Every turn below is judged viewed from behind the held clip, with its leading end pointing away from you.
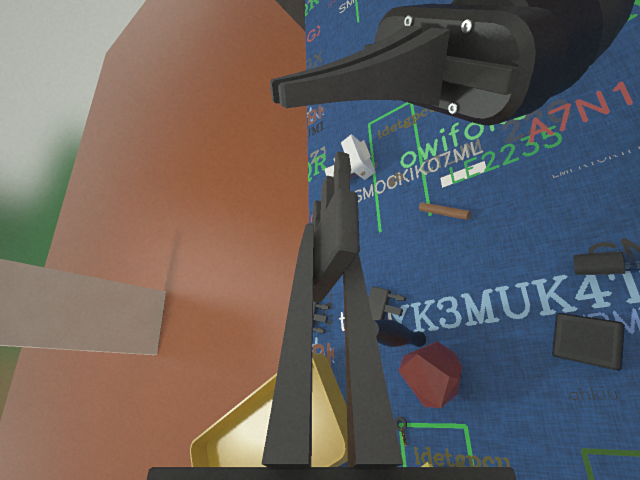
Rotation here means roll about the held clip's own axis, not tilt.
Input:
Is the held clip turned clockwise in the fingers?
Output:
yes
